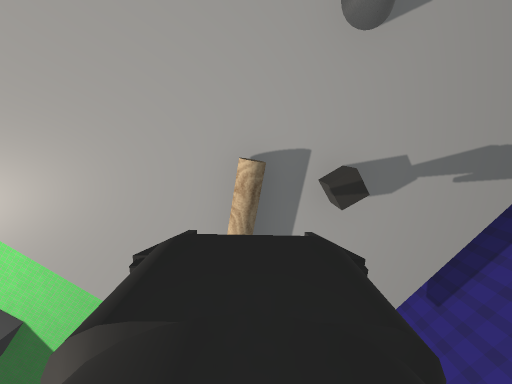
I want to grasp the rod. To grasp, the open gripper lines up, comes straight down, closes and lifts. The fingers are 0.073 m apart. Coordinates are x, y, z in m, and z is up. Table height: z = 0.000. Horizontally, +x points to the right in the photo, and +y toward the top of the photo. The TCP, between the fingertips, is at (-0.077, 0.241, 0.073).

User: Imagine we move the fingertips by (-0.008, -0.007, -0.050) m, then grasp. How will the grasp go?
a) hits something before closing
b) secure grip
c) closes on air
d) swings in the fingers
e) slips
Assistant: e

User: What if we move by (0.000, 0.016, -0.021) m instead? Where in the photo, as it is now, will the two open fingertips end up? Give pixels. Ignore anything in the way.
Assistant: (203, 201) and (298, 203)

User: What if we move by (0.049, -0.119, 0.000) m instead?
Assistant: (266, 368) and (355, 368)

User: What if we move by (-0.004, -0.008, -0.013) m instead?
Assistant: (196, 234) and (293, 236)
